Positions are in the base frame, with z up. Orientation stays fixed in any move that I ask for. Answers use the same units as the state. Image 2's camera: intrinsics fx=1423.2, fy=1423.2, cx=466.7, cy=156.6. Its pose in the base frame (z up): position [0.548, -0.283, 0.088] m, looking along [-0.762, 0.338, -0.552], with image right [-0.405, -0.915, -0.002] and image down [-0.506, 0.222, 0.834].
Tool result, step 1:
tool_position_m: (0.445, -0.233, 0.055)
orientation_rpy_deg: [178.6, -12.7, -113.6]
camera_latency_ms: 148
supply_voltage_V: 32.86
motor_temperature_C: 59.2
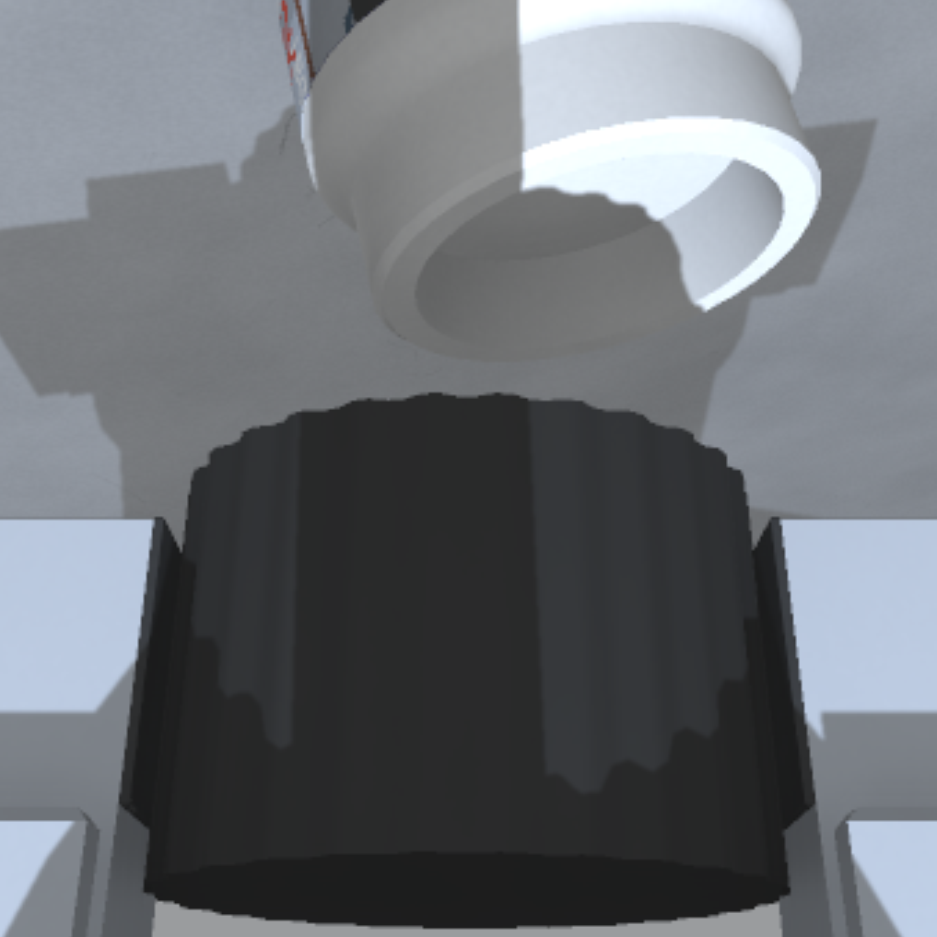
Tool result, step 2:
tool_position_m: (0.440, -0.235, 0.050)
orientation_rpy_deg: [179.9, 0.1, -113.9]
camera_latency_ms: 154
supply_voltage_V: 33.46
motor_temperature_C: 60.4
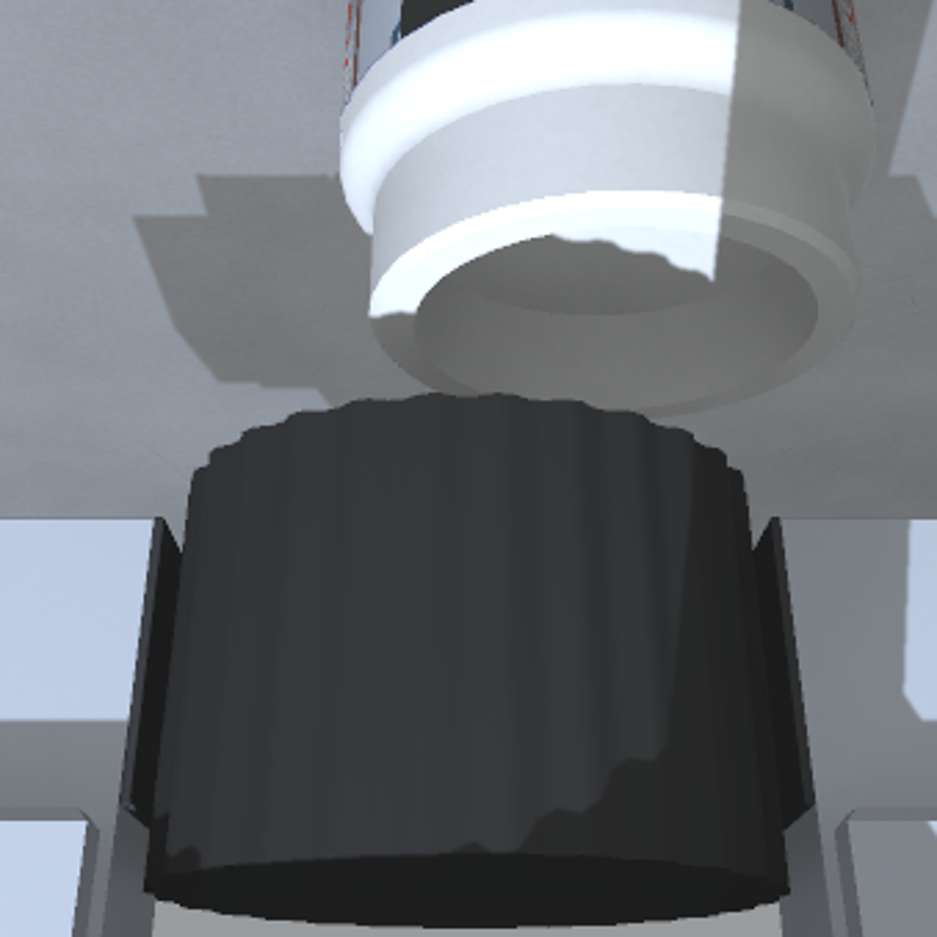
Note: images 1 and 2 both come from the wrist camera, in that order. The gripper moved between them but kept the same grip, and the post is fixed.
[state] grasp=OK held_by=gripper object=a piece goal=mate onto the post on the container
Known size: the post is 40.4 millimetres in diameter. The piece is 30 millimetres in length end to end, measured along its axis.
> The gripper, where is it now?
(0.440, -0.235, 0.050)
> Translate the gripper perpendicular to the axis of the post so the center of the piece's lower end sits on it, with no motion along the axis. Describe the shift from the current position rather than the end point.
(0.008, -0.017, 0.000)
